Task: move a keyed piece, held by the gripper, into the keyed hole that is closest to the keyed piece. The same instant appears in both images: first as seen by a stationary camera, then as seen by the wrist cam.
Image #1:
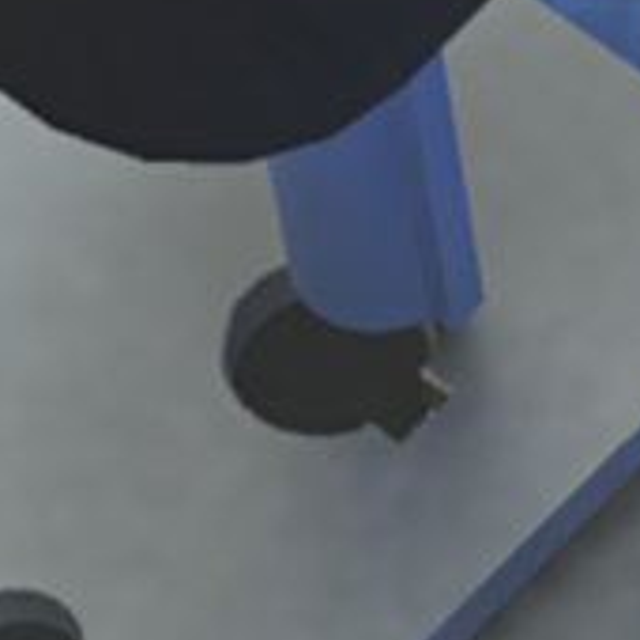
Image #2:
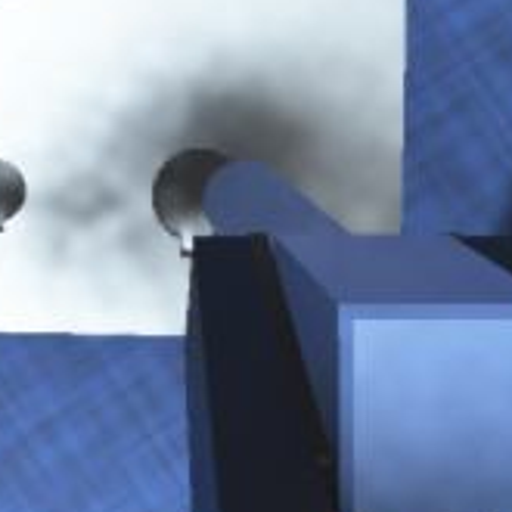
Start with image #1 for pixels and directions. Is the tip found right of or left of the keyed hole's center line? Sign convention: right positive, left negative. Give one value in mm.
5.0
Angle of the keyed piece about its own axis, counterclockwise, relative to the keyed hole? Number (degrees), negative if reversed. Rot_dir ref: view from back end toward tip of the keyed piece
1
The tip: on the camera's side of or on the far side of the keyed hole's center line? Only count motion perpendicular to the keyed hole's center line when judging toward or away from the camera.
Far side
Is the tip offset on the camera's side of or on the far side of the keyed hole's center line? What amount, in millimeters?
3.9 mm to the far side
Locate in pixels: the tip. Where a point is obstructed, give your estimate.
(380, 259)
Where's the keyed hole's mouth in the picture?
(327, 345)
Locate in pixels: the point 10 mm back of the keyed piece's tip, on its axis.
(365, 184)
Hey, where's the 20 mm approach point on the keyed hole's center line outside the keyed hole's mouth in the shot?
(296, 194)
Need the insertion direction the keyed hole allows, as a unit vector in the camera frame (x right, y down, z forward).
[0.02, 0.53, 0.85]
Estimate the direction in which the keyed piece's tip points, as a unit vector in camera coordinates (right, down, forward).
[0.02, 0.53, 0.85]
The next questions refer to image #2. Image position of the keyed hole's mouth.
(200, 195)
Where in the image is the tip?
(244, 201)
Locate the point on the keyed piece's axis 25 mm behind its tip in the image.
(278, 236)
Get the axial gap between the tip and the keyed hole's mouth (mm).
3.8
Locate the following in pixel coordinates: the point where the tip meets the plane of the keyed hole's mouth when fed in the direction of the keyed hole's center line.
(239, 196)
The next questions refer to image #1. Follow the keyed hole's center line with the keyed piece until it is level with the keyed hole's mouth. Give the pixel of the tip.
(385, 287)
